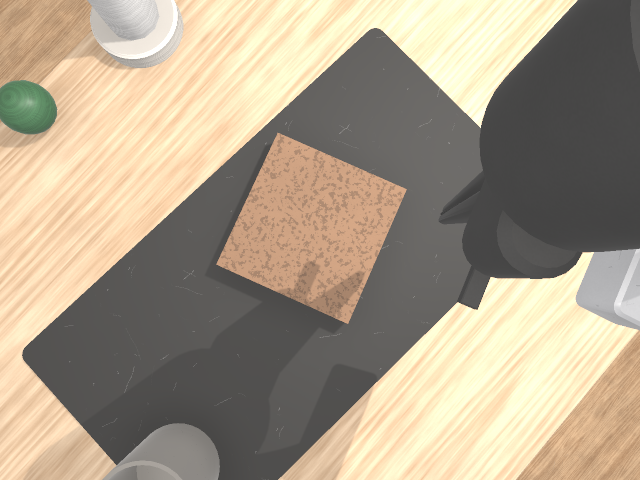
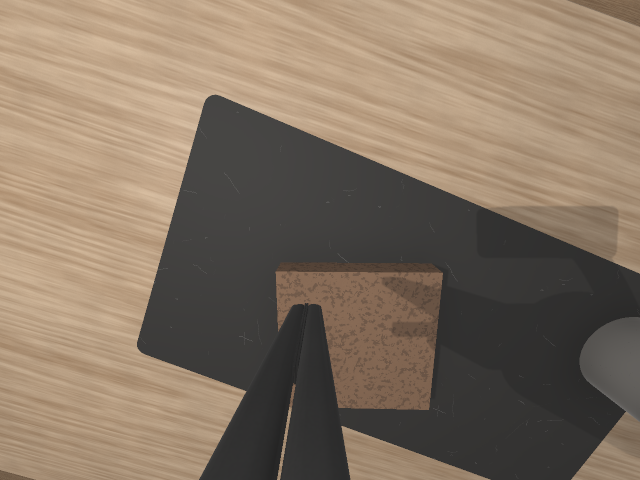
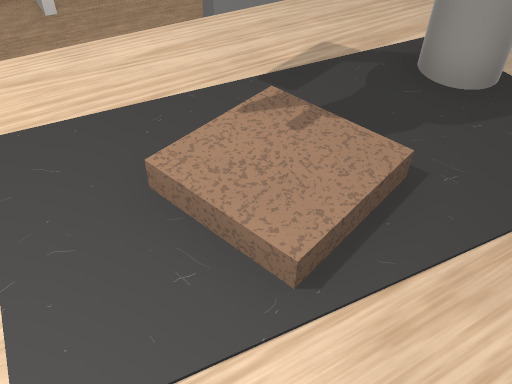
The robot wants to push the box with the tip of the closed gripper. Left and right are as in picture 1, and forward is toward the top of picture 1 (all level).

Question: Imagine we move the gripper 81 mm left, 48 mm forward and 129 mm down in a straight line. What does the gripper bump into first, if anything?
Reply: The box
